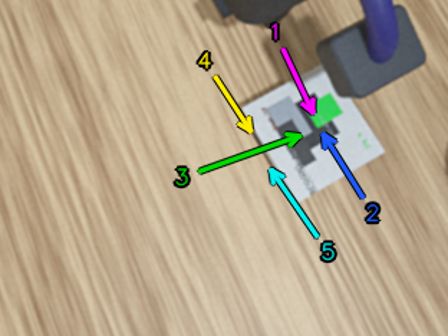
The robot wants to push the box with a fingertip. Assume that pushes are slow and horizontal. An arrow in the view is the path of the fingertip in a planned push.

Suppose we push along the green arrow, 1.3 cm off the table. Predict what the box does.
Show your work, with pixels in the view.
The push goes from (200, 171) to (299, 135).
In the view, it goes mostly right.
The center of mass is at (309, 133).
The push's line passes through the center of mass.
Pushing right, through the center of mass, slides it with almost no turn.
Answer: It slides along with almost no turn.
